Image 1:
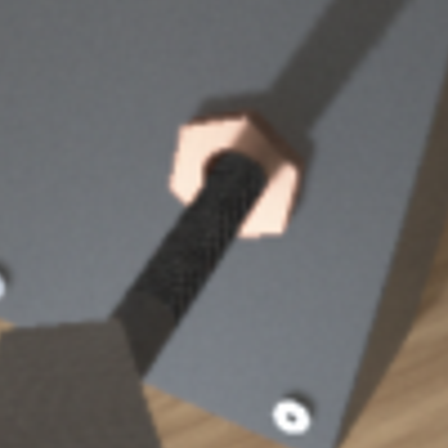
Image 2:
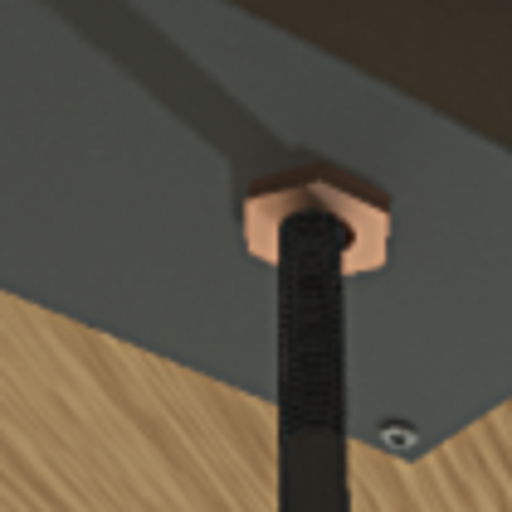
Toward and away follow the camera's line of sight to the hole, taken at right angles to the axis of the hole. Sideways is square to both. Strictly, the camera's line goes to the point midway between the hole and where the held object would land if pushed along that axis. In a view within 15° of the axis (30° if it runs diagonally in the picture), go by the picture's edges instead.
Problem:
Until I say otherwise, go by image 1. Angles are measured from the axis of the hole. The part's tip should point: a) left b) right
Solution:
b
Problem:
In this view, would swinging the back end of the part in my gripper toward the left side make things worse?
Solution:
No
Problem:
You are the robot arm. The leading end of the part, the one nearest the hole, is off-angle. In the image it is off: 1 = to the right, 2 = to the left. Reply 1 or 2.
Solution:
2
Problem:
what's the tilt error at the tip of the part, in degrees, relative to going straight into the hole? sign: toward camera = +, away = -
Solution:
+6.1°
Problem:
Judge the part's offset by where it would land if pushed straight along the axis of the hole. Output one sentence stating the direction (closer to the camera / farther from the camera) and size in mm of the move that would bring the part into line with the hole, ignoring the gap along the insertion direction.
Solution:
Move it 1.6 mm farther from the camera.
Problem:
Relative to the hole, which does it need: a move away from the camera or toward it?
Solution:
away
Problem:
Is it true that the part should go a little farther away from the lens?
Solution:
Yes
